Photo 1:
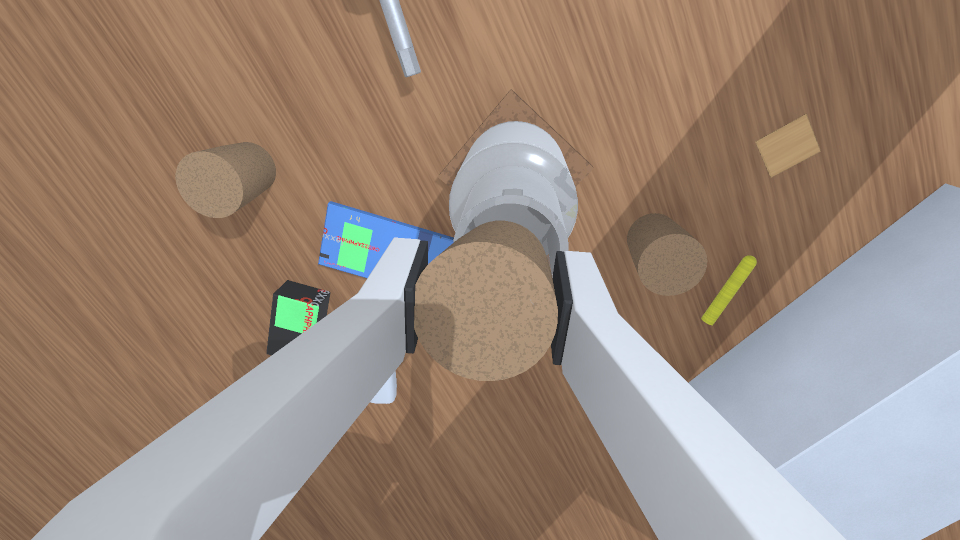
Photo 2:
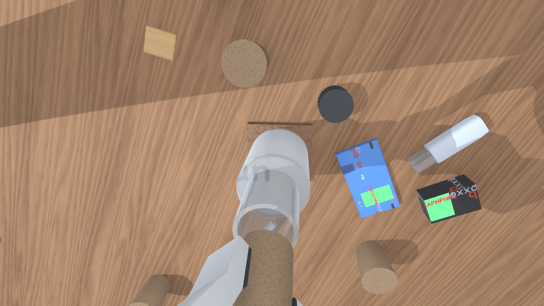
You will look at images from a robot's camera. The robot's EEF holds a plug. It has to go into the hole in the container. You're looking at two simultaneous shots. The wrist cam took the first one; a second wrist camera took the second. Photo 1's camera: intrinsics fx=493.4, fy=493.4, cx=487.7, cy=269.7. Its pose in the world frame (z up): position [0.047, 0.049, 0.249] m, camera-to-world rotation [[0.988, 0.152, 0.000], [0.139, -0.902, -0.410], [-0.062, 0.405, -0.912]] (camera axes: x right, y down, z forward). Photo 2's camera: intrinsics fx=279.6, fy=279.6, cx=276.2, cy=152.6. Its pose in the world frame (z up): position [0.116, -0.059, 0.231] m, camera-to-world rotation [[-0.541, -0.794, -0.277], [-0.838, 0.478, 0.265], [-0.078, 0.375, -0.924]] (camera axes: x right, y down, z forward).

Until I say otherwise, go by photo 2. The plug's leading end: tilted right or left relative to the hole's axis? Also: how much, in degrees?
2.7° right
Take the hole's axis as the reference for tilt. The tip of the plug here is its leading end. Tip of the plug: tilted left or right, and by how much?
Right by 2.7°
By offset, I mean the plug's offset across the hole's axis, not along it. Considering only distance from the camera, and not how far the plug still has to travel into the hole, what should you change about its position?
Move it closer to the camera
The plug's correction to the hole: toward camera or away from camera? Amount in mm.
Toward camera, 1 mm.
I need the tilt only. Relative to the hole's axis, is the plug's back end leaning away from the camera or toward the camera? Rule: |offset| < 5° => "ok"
away
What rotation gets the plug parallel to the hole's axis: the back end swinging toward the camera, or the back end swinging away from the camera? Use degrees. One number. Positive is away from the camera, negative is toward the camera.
-8.4
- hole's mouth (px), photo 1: (510, 251)
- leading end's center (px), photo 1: (500, 266)
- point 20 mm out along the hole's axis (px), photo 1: (508, 282)
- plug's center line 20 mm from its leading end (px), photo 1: (492, 290)
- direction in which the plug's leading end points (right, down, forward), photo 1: [0.12, -0.27, 0.96]
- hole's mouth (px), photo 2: (265, 232)
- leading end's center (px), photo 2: (266, 249)
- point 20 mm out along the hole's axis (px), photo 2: (259, 263)
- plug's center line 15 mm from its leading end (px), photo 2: (260, 279)
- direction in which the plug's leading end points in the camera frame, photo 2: [0.15, -0.50, 0.86]
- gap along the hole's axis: 10 mm
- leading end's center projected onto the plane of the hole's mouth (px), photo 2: (268, 235)
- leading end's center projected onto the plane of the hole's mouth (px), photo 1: (502, 252)
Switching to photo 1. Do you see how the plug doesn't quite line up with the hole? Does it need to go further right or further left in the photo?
It needs to go further right.
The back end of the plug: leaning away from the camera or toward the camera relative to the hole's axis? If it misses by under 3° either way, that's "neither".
toward
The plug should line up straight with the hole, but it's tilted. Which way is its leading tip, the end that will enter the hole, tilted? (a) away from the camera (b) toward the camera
a
